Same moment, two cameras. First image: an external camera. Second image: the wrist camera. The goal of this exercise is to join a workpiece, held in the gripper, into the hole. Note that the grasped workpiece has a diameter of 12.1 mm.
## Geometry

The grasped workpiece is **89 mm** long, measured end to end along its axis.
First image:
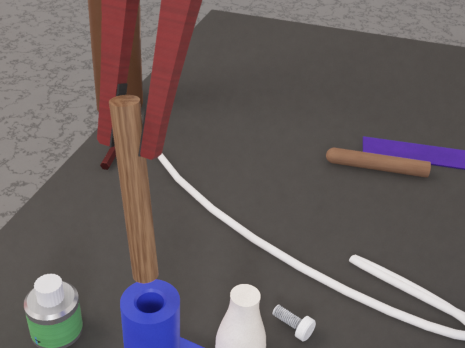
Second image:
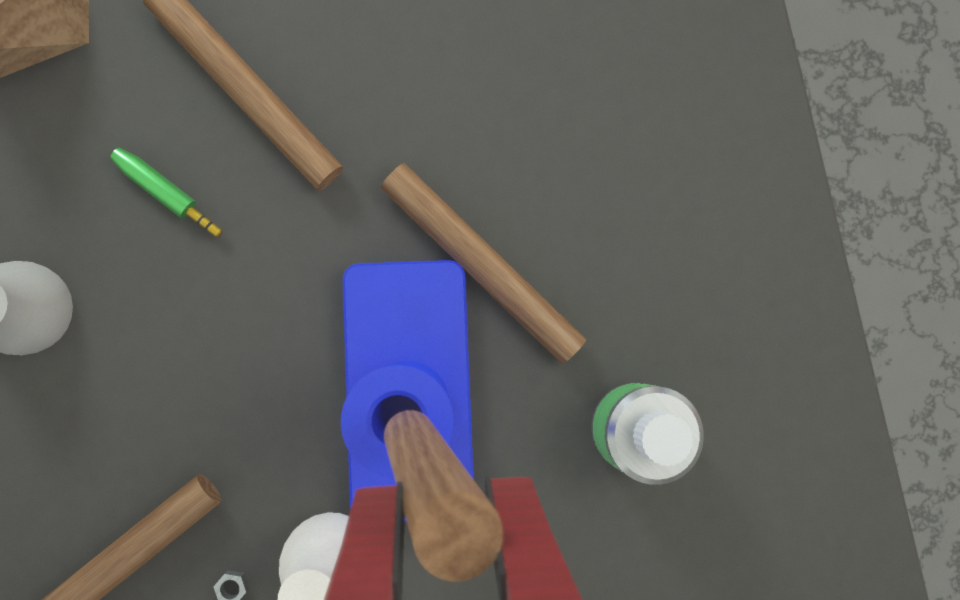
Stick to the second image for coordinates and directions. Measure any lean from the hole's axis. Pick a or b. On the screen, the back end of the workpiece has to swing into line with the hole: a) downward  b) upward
b
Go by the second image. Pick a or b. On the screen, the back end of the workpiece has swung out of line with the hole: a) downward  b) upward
a
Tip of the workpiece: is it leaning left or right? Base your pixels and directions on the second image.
Left.
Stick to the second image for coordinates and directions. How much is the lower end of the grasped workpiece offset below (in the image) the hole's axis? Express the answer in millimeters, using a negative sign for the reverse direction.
2.2
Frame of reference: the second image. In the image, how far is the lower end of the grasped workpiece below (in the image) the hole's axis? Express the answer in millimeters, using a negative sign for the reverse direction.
2.2
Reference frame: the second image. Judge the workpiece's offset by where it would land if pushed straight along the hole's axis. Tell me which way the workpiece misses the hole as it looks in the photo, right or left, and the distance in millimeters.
Right, 3.5 millimeters
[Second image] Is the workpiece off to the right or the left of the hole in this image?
The right
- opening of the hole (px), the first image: (150, 300)
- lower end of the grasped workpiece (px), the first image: (145, 274)
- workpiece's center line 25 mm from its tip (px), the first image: (140, 231)
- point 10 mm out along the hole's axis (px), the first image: (149, 286)
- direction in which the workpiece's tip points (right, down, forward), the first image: [0.02, 0.86, 0.50]
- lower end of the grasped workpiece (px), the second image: (409, 435)
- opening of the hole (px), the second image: (397, 421)
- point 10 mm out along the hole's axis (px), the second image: (395, 425)
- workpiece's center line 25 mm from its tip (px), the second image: (418, 453)
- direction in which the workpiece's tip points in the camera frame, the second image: [-0.16, 0.01, 0.99]
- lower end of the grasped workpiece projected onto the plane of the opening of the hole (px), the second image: (411, 430)
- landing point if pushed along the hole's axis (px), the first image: (146, 295)
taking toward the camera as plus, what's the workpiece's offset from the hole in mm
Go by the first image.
-3.9 mm
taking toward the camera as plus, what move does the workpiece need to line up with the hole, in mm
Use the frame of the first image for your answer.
+3.9 mm
